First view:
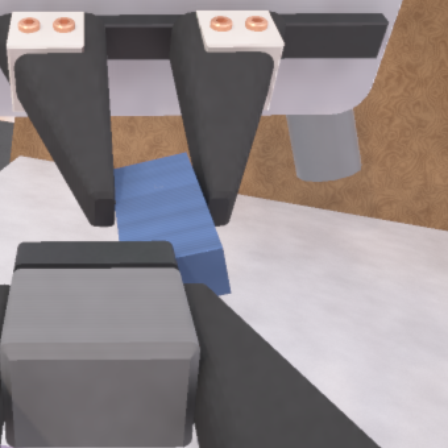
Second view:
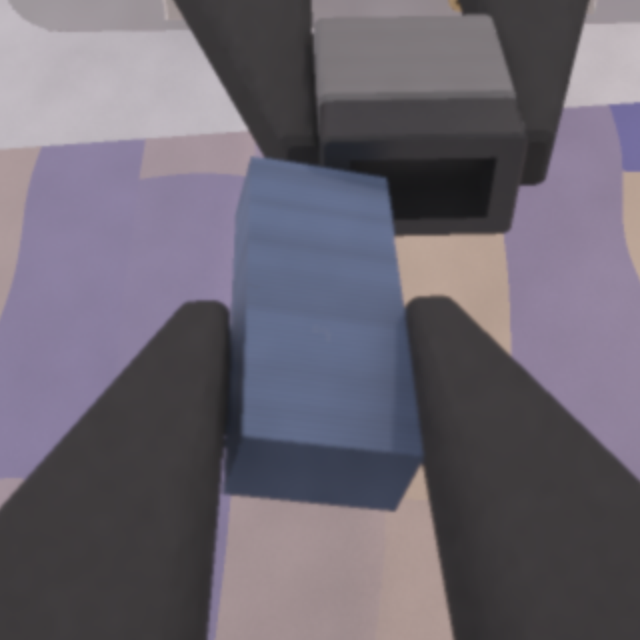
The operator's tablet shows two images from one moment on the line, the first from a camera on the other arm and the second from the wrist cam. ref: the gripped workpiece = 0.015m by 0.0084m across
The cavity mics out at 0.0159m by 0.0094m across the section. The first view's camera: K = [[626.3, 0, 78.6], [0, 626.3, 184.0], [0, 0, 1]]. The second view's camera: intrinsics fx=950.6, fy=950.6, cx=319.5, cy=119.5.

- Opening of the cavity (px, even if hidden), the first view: (94, 285)
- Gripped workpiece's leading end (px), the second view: (309, 195)
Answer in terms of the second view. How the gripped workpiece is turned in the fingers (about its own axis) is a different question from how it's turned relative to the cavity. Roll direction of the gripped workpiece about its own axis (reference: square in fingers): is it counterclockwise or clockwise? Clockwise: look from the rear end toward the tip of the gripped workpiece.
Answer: Clockwise
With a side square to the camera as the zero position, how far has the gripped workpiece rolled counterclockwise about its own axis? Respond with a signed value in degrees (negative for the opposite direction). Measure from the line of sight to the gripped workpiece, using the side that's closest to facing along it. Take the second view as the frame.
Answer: -16
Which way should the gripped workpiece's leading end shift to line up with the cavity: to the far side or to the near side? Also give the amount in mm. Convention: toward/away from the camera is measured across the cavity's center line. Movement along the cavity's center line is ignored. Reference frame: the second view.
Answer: Far side, 1.5 mm
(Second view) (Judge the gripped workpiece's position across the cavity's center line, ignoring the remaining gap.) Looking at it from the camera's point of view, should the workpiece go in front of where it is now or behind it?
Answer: behind
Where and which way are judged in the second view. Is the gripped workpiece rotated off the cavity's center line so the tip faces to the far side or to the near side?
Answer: Far side
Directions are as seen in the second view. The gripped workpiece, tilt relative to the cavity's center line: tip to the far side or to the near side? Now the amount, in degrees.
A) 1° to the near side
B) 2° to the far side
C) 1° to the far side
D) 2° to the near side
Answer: B
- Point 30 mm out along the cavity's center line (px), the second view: (460, 431)
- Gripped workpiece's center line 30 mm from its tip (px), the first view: (154, 188)
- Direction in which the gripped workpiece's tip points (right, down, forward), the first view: [0.00, 0.45, -0.89]
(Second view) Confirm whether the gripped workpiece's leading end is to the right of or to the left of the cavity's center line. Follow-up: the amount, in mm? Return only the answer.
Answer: Left, 12.2 mm
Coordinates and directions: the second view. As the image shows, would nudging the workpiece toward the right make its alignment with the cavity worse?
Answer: No
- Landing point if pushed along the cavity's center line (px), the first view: (178, 284)
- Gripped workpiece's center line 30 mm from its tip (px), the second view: (321, 433)
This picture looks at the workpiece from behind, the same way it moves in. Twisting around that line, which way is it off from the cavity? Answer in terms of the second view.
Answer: Clockwise.
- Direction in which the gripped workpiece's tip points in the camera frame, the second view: [-0.04, -0.61, 0.79]
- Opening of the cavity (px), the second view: (420, 190)
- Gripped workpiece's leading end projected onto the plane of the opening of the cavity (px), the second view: (309, 191)
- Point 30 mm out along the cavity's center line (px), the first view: (91, 197)
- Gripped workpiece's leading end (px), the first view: (177, 281)
